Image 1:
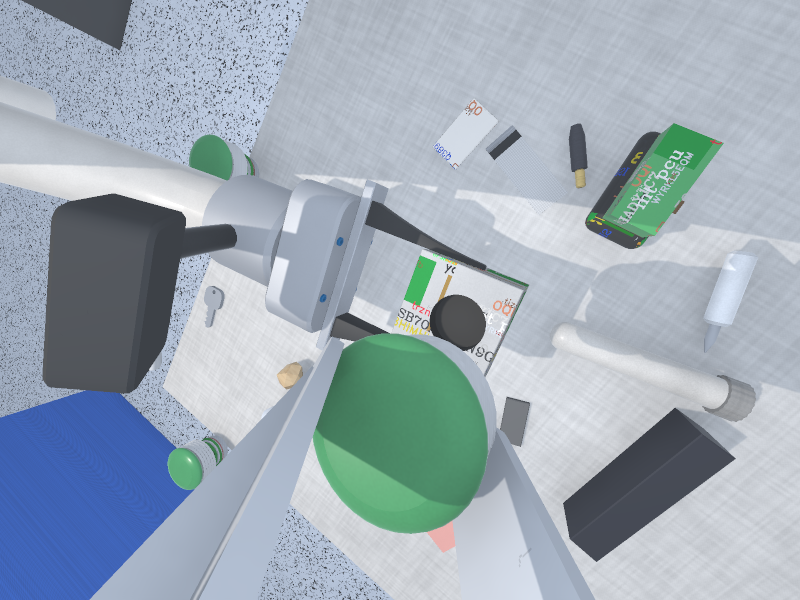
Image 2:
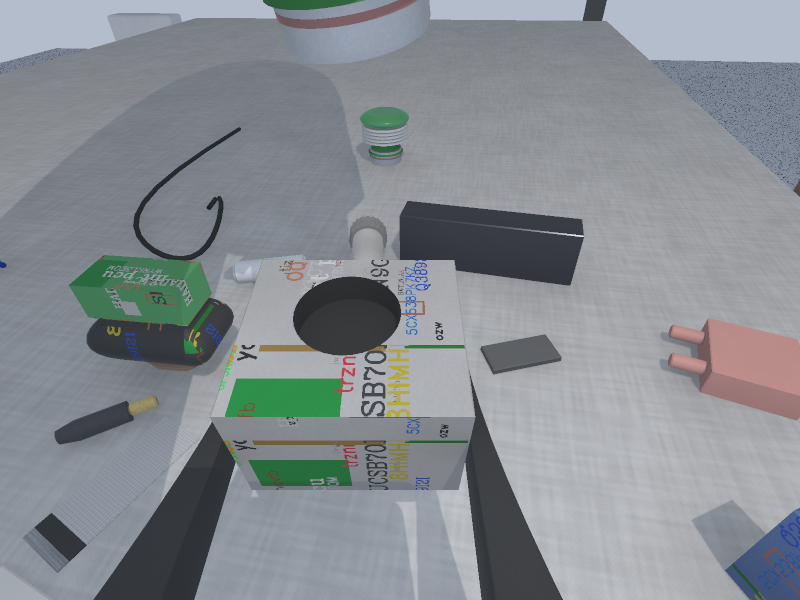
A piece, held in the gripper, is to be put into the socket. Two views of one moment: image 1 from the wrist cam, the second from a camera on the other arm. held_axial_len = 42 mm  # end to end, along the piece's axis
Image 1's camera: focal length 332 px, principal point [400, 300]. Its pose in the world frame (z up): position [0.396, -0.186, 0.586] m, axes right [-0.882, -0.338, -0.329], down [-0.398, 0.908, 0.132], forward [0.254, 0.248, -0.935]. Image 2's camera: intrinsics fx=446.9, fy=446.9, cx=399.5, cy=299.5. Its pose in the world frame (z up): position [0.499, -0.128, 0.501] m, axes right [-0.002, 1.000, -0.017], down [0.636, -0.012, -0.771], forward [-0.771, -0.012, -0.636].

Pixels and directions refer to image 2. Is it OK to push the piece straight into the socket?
No. Swing the piece's rear end 9° right and 3° farther from the camera, pivoting on its leading end. Shift the piece 7.9 mm left and 14.9 mm closer to the camera. Then guide it straight in.
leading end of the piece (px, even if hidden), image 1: [442, 394]
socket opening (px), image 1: [456, 323]
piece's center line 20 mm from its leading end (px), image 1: [419, 409]
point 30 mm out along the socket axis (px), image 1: [437, 335]
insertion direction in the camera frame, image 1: [0.42, -0.11, 0.90]
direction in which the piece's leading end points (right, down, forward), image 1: [0.42, 0.05, 0.91]
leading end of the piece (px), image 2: [358, 34]
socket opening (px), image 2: [347, 312]
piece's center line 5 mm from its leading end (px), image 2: [352, 4]
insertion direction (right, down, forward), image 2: [0.00, 0.71, 0.71]
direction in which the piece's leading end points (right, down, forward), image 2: [0.15, 0.65, 0.74]
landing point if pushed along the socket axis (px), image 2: [372, 273]
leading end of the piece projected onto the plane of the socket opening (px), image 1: [481, 348]
